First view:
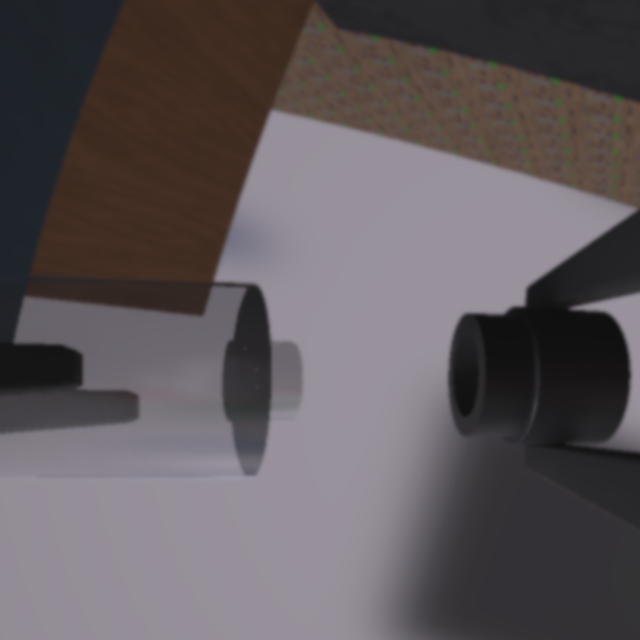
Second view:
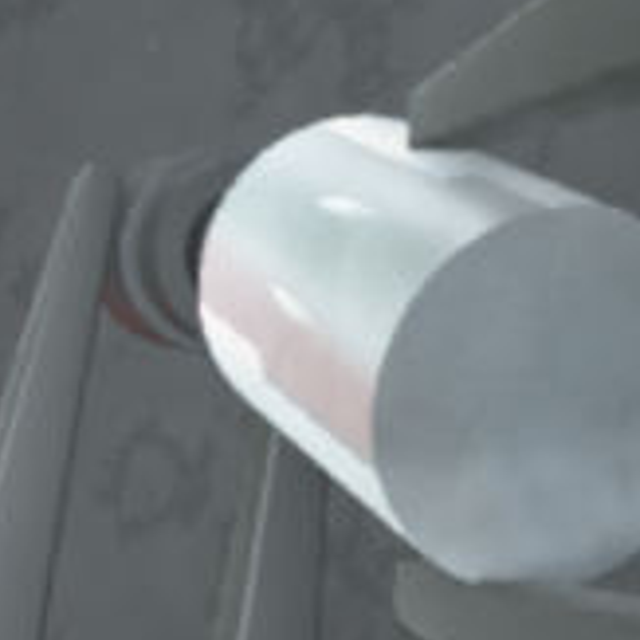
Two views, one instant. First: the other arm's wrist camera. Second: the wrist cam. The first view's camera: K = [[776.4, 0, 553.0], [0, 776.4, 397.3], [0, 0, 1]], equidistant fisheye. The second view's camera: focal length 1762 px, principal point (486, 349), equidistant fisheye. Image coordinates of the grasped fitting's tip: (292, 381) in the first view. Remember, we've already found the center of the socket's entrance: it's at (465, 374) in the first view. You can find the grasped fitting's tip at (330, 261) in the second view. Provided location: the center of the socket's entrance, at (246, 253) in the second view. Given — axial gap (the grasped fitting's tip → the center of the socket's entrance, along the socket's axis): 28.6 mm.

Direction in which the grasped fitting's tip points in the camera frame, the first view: [0.82, 0.01, 0.57]
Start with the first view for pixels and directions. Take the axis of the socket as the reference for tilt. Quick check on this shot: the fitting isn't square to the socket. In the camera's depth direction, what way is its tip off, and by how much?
Away from the camera, 11°
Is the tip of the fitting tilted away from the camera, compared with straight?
Yes
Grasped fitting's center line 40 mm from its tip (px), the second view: (510, 374)
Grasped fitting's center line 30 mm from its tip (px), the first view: (100, 378)
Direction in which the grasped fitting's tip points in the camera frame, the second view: [-0.42, -0.25, 0.87]
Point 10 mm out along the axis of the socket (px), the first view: (406, 373)
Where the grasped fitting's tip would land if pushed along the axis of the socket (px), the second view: (231, 256)
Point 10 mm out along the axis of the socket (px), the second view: (277, 254)
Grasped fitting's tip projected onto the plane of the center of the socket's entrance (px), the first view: (466, 383)
